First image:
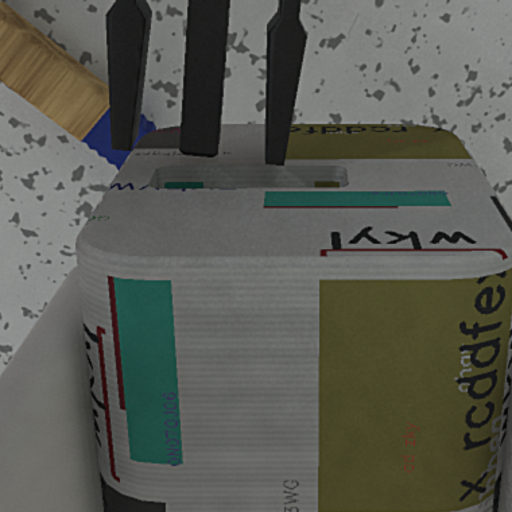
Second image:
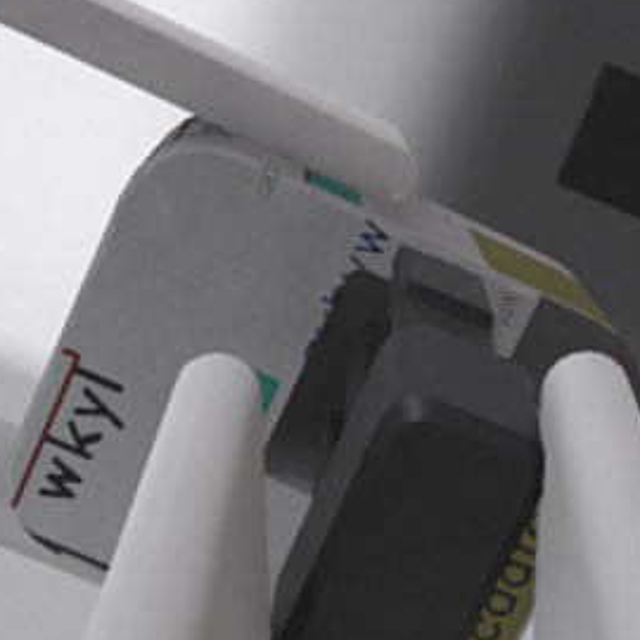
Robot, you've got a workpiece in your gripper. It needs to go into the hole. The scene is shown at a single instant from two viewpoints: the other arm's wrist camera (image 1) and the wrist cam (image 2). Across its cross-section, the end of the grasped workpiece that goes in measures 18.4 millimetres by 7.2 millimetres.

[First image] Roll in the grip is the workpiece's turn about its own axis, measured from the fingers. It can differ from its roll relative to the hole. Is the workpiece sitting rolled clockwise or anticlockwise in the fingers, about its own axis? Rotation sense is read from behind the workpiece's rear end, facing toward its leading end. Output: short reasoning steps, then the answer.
Across its leading end, its midline runs from (115, 140) to (283, 156)
Square in the fingers, that would run from (118, 149) to (275, 147)
So it's rolled about 24° clockwise
Answer: Clockwise
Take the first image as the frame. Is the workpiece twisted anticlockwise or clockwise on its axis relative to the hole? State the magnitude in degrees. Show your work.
Across its leading end, its midline runs from (115, 140) to (283, 156)
Matched to the hole, that would run from (116, 139) to (283, 157)
So it's rolled about 2° anticlockwise
Answer: 2° anticlockwise
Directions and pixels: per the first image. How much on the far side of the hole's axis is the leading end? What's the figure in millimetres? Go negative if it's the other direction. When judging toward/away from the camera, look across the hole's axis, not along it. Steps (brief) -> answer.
The first image: leading end at (200, 148), hole at (249, 176)
The second image: leading end at (400, 353), hole at (346, 388)
Let g be the gap along the axis, d the offset away from the first image's camera, and s the offset to the right in the first image
s ≈ -4.8 mm
In the first image it looks 2.8 mm out along the axis: 0.96 g + 0.27 d + 0.01 s = 2.8
In the second image it looks 4.5 mm across the axis (right is positive): 0.92 d - 0.4 s = 4.5
Solving: g = 2.2 mm, d = 2.8 mm
Answer: 2.8
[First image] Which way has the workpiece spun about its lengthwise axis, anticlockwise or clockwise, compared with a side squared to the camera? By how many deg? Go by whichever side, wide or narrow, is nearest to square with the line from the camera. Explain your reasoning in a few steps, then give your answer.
Across its leading end, its midline runs from (115, 140) to (283, 156)
Square to the camera, that would run from (115, 141) to (283, 155)
So it's rolled about 2° clockwise
Answer: 2° clockwise
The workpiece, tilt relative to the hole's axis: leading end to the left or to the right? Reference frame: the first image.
Left
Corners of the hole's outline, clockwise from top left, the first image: (157, 165), (345, 165), (349, 188), (145, 188)
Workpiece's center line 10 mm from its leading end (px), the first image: (207, 44)
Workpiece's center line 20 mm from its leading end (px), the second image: (400, 448)
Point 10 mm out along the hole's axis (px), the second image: (347, 421)
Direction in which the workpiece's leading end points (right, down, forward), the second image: [0.02, -0.41, 0.91]
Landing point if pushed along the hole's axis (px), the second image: (399, 347)
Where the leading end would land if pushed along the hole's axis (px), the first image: (201, 169)
